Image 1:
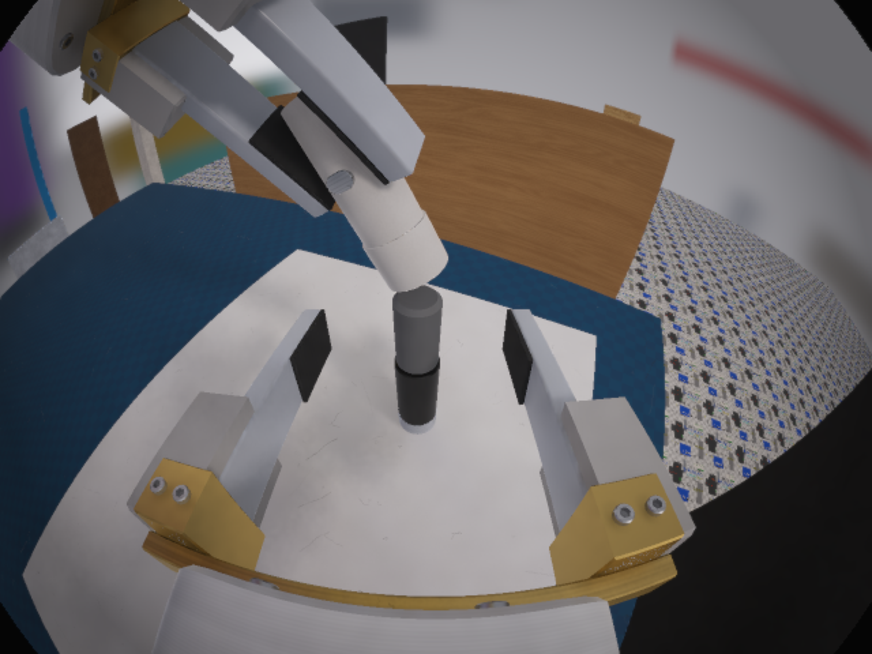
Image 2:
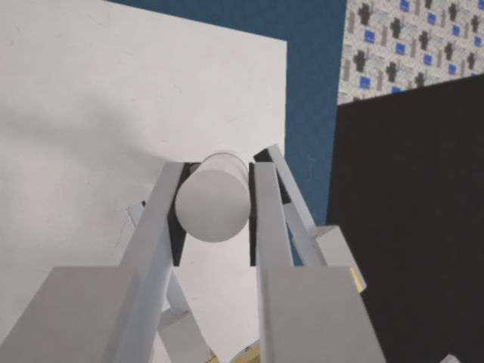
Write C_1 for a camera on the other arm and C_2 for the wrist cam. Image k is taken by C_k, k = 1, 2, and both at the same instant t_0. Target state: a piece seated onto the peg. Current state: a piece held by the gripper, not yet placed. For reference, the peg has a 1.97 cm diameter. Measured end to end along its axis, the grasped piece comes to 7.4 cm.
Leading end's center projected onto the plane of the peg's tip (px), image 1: [417, 288]
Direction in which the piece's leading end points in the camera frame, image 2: [0.00, -0.17, 0.99]
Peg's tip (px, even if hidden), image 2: [222, 181]
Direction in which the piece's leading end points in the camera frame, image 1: [0.42, 0.69, 0.58]
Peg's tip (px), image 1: [417, 296]
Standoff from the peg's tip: 8.5 mm
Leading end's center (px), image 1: [417, 270]
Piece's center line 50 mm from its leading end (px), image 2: [218, 191]
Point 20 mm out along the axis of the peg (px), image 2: [238, 183]

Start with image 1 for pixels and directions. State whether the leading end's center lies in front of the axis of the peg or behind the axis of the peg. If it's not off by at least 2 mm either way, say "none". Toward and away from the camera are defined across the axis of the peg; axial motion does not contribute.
Behind

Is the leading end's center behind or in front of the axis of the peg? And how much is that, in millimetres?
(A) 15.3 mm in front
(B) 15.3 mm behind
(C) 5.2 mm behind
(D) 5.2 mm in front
C
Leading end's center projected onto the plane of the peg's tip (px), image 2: [218, 172]
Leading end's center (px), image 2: [224, 173]

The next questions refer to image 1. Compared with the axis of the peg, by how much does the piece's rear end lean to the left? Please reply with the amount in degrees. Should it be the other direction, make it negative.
+28

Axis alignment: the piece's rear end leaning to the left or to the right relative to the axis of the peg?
Left

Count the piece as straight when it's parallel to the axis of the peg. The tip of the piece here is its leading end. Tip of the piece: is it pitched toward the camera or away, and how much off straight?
Toward, 5°

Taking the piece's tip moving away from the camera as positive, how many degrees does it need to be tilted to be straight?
5°
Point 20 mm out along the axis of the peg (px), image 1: [418, 251]
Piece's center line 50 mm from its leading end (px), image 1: [349, 153]
